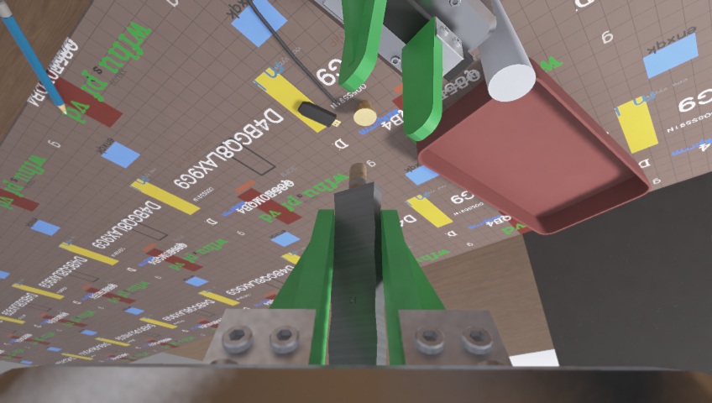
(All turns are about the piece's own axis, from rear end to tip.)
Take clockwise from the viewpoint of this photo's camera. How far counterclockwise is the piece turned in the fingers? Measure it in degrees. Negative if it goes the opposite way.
30
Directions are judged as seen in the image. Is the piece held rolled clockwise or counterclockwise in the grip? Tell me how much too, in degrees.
counterclockwise, 30°
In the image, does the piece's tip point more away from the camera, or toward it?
away
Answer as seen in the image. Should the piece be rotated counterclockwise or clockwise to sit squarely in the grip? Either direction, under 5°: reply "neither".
clockwise
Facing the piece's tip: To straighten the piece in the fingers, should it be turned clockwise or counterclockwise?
counterclockwise
